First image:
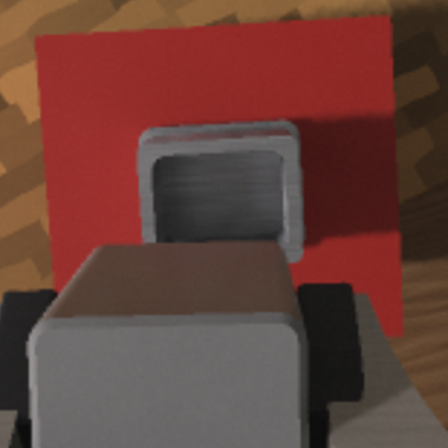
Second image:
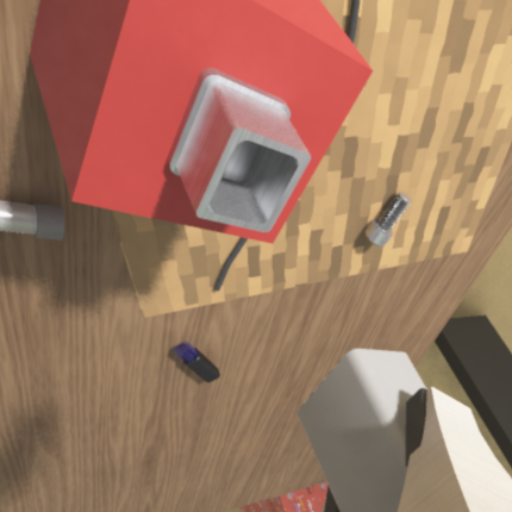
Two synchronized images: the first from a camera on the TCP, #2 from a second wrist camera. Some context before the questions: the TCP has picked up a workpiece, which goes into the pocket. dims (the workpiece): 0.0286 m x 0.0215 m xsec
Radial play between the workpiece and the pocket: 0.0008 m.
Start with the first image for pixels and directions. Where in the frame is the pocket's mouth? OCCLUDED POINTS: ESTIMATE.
(220, 203)
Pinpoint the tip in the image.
(189, 314)
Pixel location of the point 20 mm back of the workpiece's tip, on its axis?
(182, 350)
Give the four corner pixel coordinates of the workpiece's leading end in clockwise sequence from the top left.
(94, 250), (279, 245), (282, 378), (99, 382)
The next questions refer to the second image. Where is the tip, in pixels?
(350, 381)
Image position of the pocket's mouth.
(254, 185)
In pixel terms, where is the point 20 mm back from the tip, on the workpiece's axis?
(382, 443)
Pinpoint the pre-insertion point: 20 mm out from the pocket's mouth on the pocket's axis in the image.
(273, 224)
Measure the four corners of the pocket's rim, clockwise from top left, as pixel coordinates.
(240, 137), (302, 159), (265, 225), (205, 211)
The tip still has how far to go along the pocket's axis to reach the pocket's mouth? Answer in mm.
88.5 mm
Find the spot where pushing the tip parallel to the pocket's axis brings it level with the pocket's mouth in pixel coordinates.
(246, 173)
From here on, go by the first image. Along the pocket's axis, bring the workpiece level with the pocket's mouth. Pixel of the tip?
(206, 224)
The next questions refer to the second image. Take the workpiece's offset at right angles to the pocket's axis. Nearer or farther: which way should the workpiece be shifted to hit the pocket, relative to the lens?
Farther
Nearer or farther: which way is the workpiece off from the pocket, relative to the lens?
Nearer
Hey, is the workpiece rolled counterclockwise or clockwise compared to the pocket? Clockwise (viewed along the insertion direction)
clockwise
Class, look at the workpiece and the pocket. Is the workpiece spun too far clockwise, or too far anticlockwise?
clockwise
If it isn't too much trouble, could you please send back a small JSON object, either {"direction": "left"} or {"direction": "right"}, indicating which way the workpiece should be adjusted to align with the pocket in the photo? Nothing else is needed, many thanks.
{"direction": "right"}
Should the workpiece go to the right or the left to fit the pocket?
It should go to the right.
